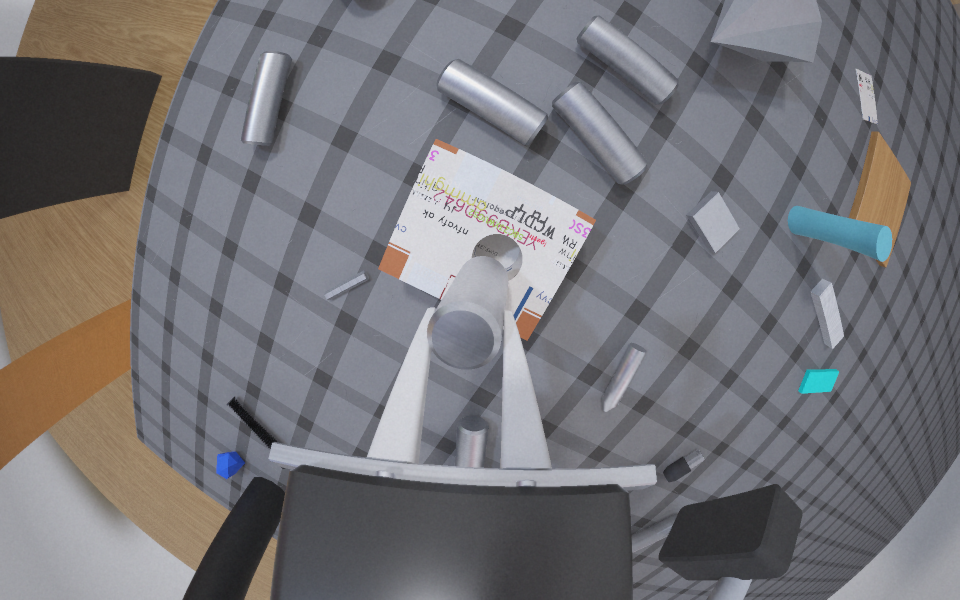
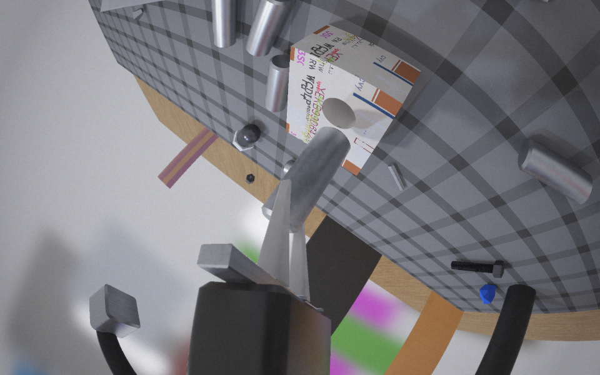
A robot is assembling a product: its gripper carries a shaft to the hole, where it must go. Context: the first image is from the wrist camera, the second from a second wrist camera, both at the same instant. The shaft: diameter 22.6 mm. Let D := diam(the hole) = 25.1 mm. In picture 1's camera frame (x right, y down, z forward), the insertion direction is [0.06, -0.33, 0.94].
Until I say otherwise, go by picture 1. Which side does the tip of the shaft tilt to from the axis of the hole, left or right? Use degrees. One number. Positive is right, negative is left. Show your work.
Tip at (483, 279)
50 mm back along its center line: (468, 323)
If it were straight, that would be at (476, 320)
The difference has a component of 8.7 px left
At about 3.09 px/mm, that's 8.7 / 3.09 = 2.8 mm
Its tail end leans asin(2.8 / 50) = 3° that way, so its tip points right
Answer: 3

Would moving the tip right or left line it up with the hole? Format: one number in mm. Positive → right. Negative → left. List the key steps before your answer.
Tip at (483, 279), hole at (497, 259)
Gap along the axis ≈ 16.4 mm
Pushed straight in, it lands at (484, 270)
Its miss has a component of 12.1 px left
Scale that way ≈ 2.04 px/mm
Offset = 12.1 / 2.04 = 5.9 mm
Answer: 5.9

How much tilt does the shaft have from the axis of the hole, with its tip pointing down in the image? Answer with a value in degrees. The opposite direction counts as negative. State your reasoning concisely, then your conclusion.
Tip at (483, 279)
50 mm back along its center line: (468, 323)
If it were straight, that would be at (476, 320)
The difference has a component of 3.5 px down in the image
At about 2.88 px/mm, that's 3.5 / 2.88 = 1.2 mm
Its tail end leans asin(1.2 / 50) = 1° that way, so its tip points up in the image
Answer: -1

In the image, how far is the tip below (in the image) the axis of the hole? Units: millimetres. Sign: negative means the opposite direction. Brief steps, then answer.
Tip at (483, 279), hole at (497, 259)
Gap along the axis ≈ 16.4 mm
Pushed straight in, it lands at (484, 270)
Its miss has a component of 11.9 px down in the image
Scale that way ≈ 1.98 px/mm
Offset = 11.9 / 1.98 = 6.0 mm
Answer: 6.0
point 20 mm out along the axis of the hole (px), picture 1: (496, 268)
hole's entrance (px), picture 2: (338, 113)
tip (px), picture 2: (335, 138)
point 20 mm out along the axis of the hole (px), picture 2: (322, 132)
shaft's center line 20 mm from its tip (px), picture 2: (319, 162)
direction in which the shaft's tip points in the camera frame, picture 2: [0.54, -0.78, 0.32]
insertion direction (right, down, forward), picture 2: [0.57, -0.74, 0.35]
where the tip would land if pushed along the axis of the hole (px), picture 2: (347, 122)
